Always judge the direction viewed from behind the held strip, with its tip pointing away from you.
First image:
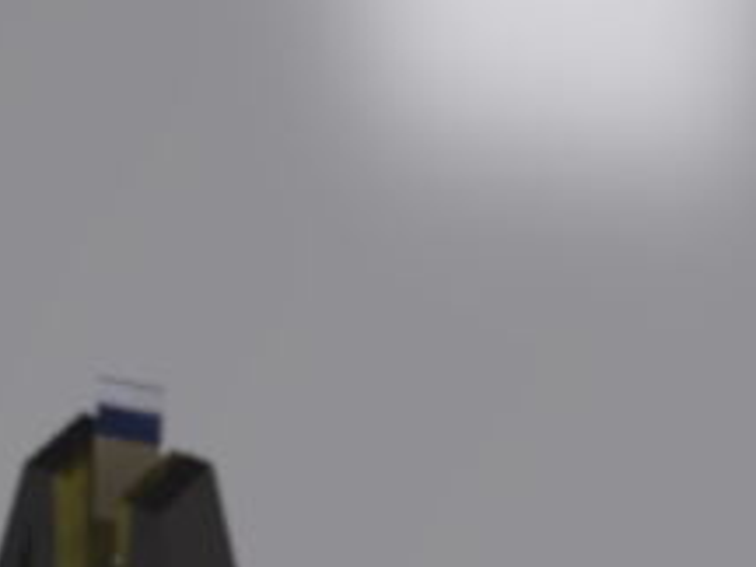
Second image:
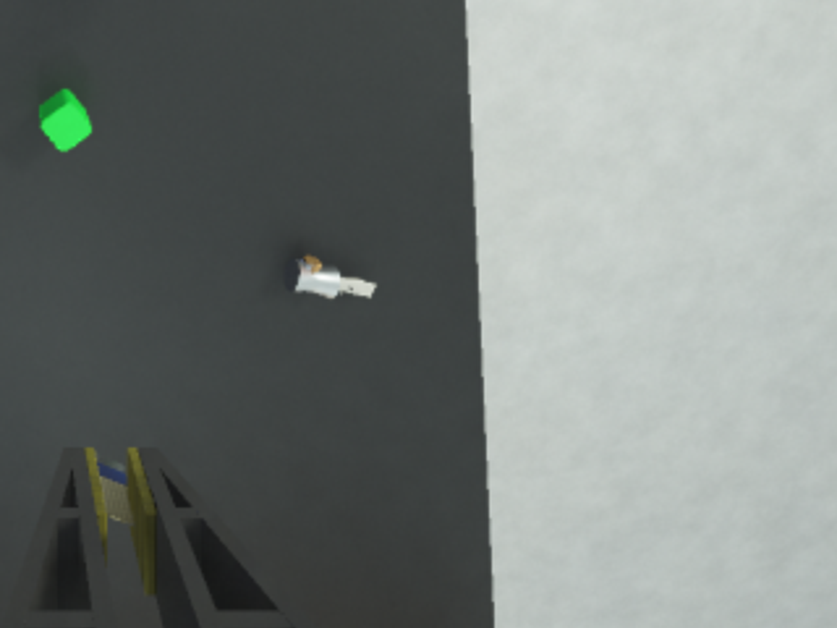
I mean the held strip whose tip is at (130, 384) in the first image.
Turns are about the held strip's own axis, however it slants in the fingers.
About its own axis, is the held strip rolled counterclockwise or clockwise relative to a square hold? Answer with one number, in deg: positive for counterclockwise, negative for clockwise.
-21.4
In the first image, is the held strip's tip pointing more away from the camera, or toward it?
Toward
